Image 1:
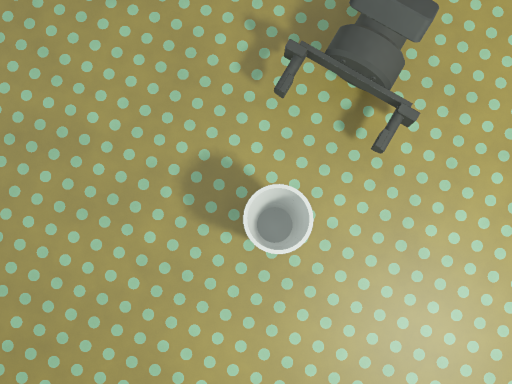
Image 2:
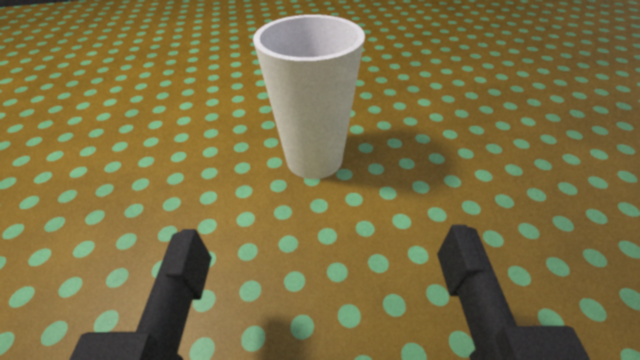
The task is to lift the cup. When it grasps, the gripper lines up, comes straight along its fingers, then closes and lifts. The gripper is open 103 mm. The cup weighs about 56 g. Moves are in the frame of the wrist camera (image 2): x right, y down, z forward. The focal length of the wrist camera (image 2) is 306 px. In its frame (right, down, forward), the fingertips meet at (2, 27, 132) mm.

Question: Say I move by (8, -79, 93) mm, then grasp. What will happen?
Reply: It's held firmly, and lifts cleanly.
